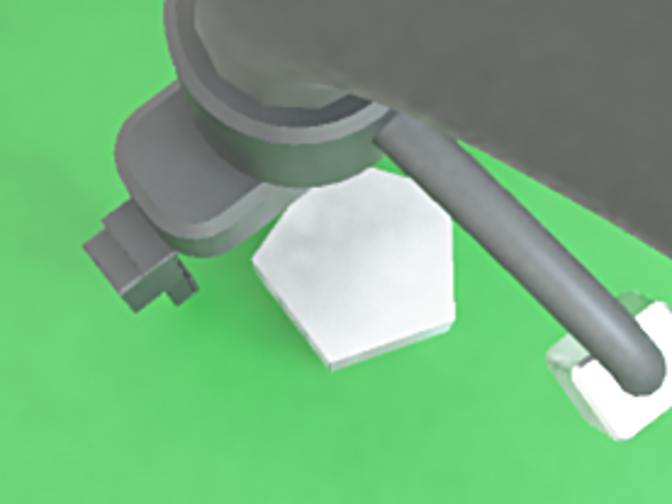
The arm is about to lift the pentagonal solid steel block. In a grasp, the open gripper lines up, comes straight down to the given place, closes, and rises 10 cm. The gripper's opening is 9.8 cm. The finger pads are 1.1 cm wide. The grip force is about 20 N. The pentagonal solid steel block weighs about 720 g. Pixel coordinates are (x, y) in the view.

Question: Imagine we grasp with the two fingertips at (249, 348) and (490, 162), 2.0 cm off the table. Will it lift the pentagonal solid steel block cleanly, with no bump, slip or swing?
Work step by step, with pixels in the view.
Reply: Way in: clear.
The fingers overlap it by 1.2 cm from their tips.
Width at the pads: 6.2 cm
Once gripped, the pads press on it head-on.
Weight: about 720 g
Center of mass: (361, 264), 0.5 cm horizontally from the middle of where it's gripped
The pads can hold that.
Answer: Yes
